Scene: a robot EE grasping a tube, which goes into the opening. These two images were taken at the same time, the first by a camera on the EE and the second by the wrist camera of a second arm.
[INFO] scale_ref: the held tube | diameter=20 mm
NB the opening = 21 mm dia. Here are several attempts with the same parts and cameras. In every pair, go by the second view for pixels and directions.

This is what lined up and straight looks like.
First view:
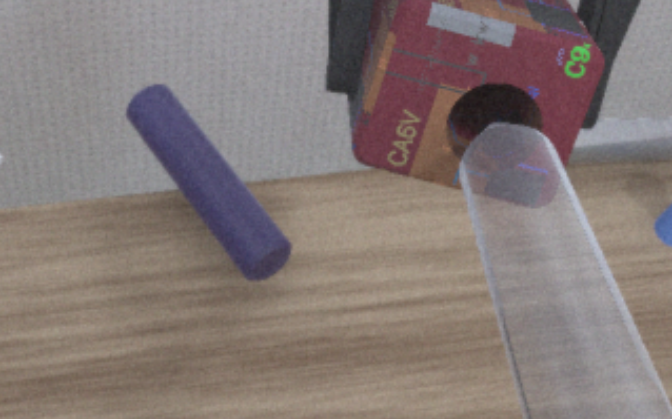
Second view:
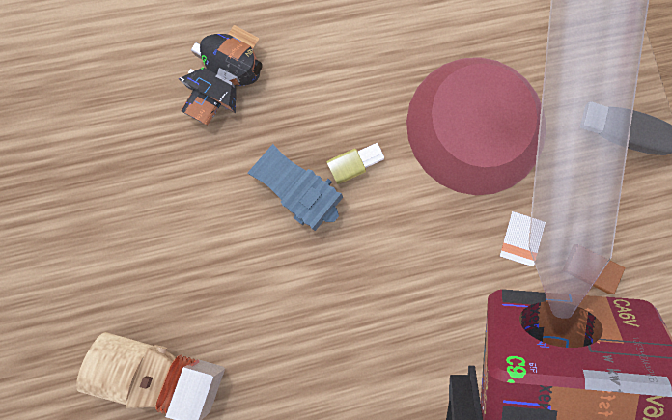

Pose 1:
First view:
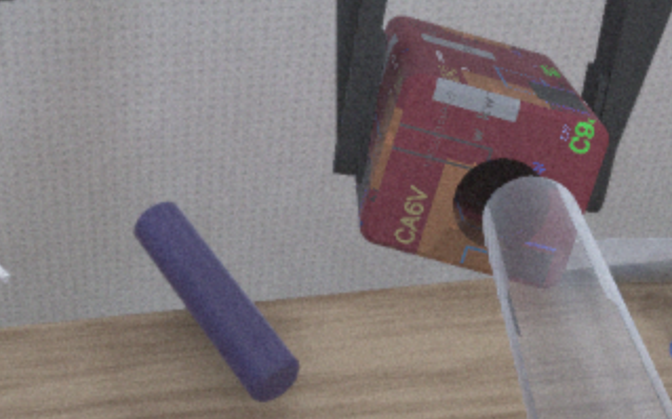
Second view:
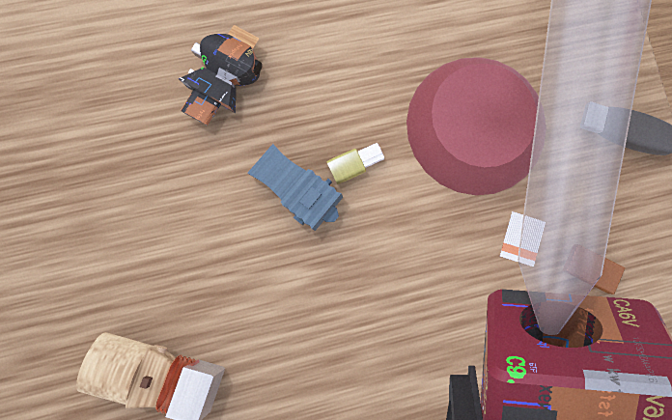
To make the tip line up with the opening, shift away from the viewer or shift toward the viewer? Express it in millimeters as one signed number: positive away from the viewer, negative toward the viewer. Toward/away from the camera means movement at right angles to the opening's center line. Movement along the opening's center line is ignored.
+4.2
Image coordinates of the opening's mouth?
(560, 323)

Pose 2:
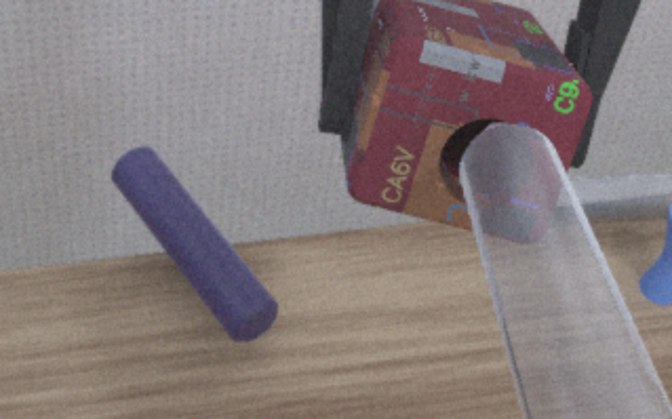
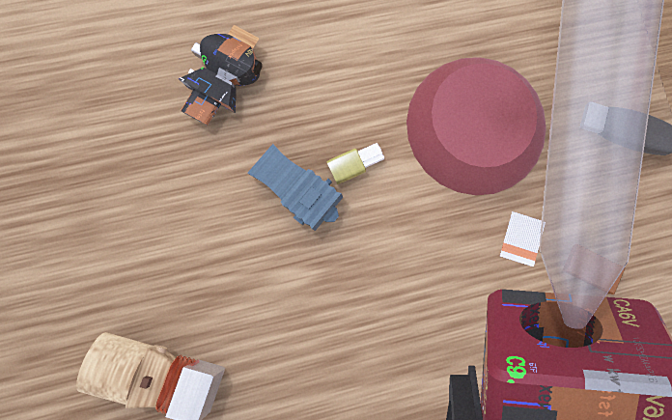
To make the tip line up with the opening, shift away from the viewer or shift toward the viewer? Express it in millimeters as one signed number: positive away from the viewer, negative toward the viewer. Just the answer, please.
+8.6
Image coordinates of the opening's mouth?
(560, 323)

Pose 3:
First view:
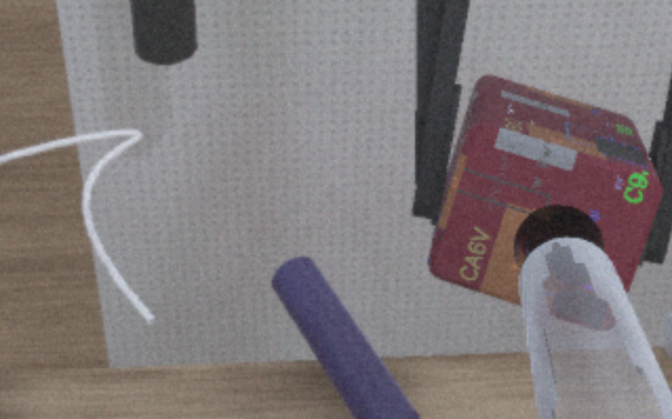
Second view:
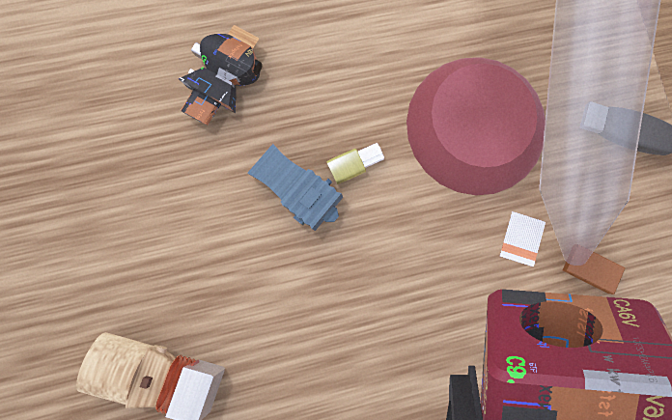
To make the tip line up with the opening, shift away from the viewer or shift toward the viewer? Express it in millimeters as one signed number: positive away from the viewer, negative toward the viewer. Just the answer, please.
+2.8
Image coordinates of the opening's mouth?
(560, 323)

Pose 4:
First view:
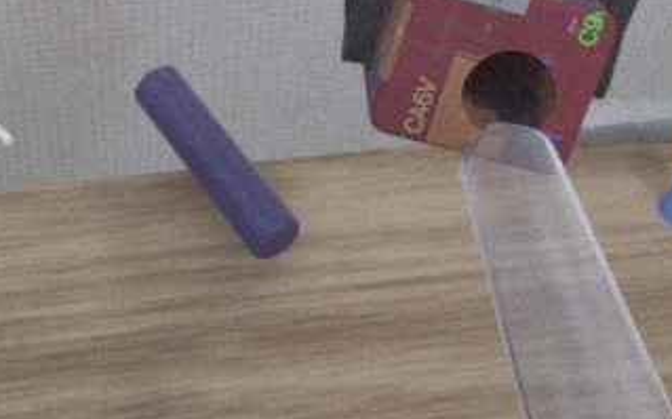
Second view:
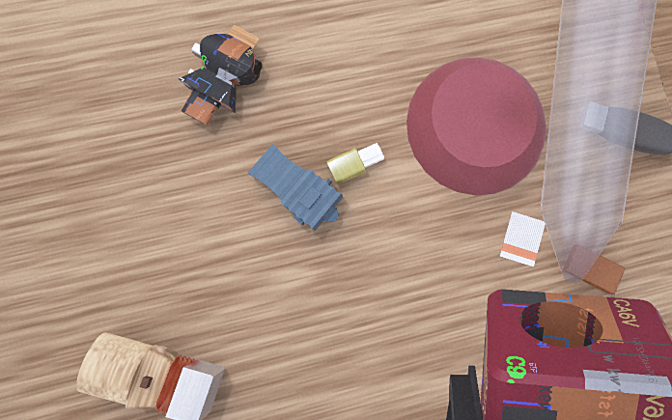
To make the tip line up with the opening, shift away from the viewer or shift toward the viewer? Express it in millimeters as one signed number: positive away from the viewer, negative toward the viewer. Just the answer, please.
-5.9
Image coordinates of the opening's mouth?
(560, 323)
